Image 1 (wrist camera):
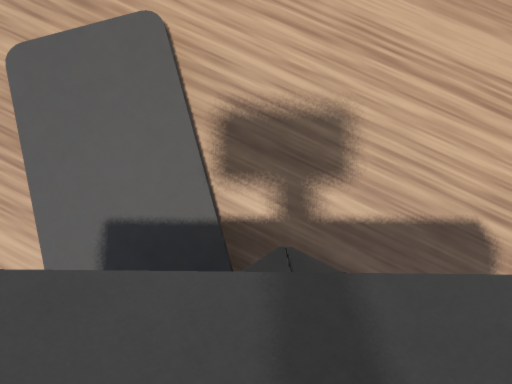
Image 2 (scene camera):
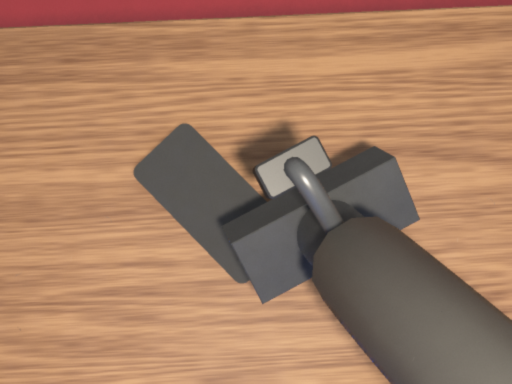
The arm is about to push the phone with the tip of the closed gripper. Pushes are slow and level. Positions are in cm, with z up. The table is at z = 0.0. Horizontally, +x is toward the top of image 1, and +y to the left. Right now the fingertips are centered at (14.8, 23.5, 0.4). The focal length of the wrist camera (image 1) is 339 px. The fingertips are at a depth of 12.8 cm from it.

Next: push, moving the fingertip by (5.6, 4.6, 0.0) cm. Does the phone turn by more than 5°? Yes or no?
Yes

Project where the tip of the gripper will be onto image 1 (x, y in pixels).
(167, 117)

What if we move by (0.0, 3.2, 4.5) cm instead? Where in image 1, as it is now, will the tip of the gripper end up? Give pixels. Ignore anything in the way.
(169, 266)

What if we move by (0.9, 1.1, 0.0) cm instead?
(257, 234)

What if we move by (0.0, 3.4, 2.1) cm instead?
(181, 261)

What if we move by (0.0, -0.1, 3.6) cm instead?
(298, 264)

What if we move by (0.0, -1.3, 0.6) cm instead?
(322, 259)
